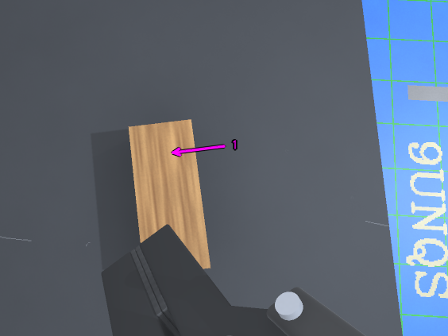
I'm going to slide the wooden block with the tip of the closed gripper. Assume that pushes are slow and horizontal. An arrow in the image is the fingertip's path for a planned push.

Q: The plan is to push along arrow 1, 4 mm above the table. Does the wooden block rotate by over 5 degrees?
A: Yes.

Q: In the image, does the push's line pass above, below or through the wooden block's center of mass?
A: Above it

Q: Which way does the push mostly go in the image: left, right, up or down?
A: left

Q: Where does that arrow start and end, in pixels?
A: From (224, 146) to (173, 152)
